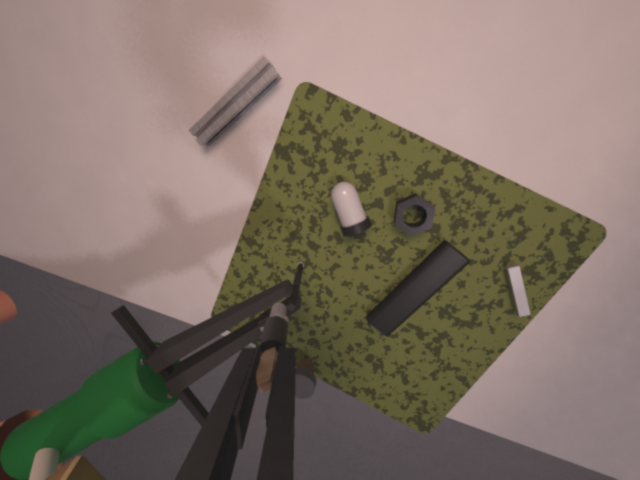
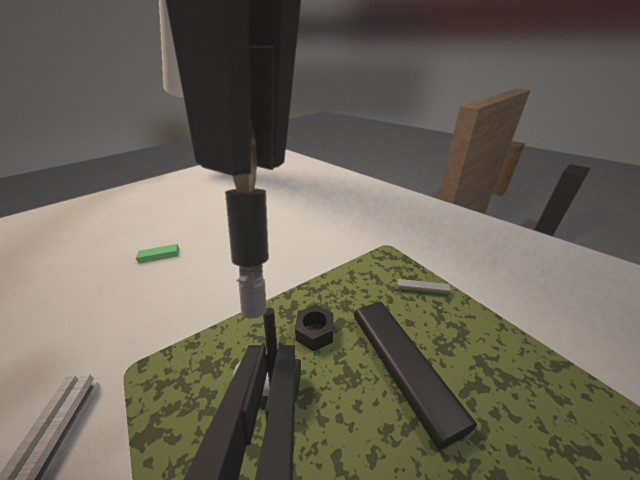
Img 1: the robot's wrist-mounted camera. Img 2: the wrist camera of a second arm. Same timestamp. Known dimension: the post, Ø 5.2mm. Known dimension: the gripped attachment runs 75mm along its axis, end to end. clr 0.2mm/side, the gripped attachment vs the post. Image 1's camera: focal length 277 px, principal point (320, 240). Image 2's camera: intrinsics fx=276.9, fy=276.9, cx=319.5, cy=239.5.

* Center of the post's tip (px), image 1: (291, 307)
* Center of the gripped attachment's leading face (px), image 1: (279, 309)
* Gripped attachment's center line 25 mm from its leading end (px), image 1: (275, 327)
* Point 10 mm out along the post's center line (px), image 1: (289, 313)
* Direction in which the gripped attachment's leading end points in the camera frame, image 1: [-0.07, -0.19, 0.98]
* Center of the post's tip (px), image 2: (268, 311)
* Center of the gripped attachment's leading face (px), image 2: (253, 311)
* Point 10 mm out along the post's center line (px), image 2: (266, 291)
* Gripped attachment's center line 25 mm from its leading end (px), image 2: (250, 256)
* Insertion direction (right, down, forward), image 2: [0.01, 0.92, 0.38]
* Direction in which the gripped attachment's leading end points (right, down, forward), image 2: [-0.02, 0.94, 0.33]
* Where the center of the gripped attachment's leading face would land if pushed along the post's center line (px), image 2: (255, 320)
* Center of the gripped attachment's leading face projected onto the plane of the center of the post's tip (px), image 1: (280, 306)
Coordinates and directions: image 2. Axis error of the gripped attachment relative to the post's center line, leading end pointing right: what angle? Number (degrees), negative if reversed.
-2.6
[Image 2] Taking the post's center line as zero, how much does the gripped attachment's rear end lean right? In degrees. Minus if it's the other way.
2.6
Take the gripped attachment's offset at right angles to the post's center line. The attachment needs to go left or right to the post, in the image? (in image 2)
Right
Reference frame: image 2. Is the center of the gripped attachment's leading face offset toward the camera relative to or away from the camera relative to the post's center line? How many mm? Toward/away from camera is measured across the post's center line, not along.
5 mm toward
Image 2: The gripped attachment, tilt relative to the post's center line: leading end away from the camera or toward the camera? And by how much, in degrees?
2.5 degrees toward
